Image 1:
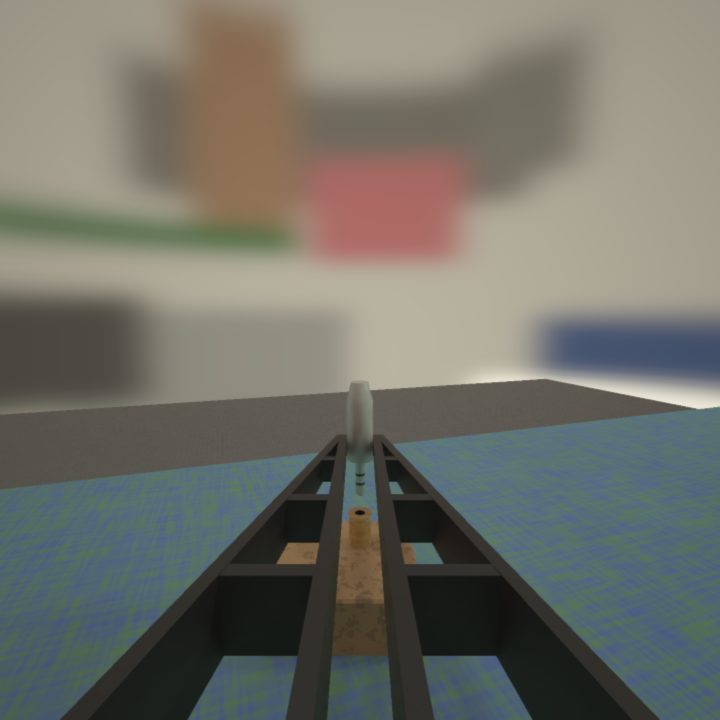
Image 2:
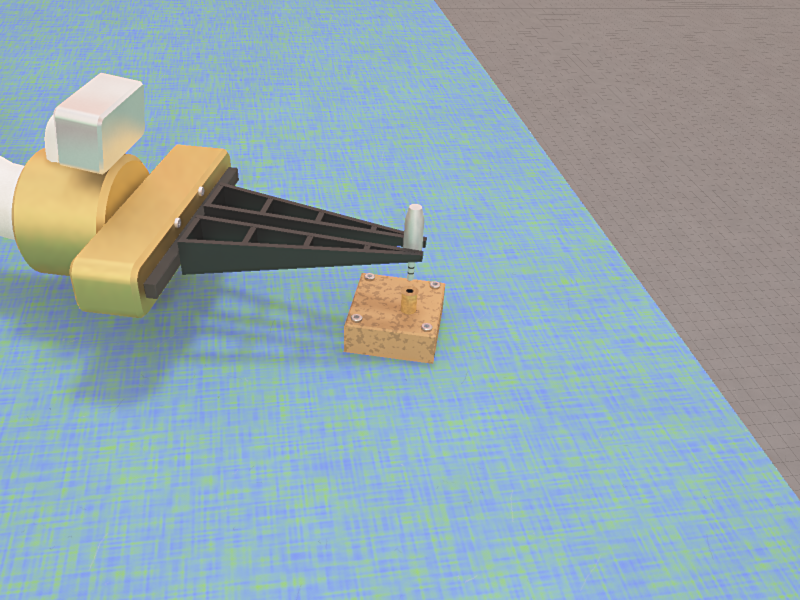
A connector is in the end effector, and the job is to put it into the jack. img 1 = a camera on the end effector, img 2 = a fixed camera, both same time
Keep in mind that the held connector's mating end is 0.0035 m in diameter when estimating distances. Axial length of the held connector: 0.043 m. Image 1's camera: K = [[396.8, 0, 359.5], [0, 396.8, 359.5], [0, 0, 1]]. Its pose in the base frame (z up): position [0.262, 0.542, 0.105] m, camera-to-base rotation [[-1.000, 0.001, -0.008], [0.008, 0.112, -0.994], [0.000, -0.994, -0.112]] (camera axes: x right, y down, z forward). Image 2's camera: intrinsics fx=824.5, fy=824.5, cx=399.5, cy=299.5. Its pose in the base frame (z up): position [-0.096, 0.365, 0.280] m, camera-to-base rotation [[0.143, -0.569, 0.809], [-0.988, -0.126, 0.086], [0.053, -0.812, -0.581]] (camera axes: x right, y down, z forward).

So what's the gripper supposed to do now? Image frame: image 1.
It's lined up and straight, so guide it straight in.
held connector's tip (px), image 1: (360, 494)
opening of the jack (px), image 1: (359, 512)
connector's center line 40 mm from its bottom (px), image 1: (359, 390)
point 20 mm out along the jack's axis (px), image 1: (359, 462)
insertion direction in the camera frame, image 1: [0.00, 0.99, 0.11]
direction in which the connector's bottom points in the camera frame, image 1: [0.01, 0.99, 0.11]
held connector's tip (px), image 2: (410, 279)
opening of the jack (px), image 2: (409, 291)
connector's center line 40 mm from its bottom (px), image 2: (415, 212)
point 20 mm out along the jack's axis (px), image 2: (412, 259)
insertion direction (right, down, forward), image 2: [-0.05, 0.81, 0.58]
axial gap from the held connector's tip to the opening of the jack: 7.4 mm
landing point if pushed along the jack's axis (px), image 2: (409, 291)
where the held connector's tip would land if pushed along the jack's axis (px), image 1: (360, 513)
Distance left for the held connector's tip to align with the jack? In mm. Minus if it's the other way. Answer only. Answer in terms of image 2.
-0.2
